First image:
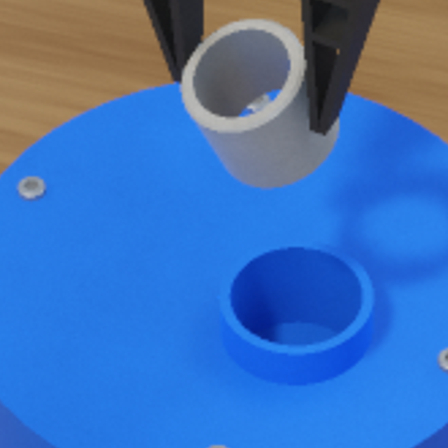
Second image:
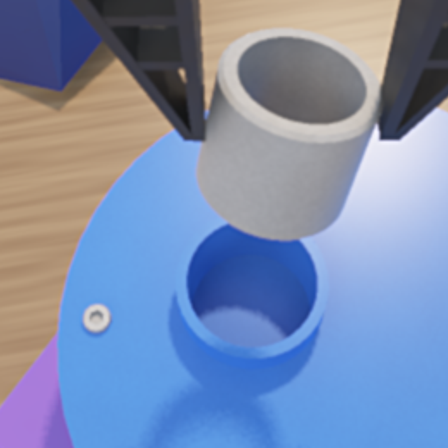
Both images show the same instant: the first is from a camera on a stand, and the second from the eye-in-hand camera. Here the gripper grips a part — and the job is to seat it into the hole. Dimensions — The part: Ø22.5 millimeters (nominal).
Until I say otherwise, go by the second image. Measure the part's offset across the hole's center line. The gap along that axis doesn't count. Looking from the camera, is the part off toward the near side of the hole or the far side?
Far side
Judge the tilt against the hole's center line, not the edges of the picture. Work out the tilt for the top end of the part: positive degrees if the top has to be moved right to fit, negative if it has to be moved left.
-9°
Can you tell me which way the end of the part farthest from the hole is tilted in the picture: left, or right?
Right
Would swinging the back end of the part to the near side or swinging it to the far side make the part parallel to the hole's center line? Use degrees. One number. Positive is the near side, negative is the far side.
20
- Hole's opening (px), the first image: [296, 296]
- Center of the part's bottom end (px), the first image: [278, 132]
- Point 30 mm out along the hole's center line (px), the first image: [295, 182]
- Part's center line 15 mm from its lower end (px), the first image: [250, 88]
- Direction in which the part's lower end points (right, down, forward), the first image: [0.32, 0.42, 0.85]
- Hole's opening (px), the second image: [251, 281]
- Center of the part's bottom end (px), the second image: [271, 179]
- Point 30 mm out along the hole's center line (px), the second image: [254, 224]
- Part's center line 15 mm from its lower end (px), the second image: [293, 105]
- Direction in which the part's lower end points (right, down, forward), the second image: [-0.15, 0.73, 0.67]
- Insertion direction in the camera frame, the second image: [0.05, 0.47, 0.88]
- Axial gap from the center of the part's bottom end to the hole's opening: 43.3 mm
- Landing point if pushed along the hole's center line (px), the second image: [264, 271]
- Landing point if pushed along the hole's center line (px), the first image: [280, 298]
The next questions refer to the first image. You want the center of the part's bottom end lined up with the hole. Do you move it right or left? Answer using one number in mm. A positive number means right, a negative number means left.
2.9
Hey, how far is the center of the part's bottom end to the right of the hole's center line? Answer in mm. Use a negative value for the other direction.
-2.9
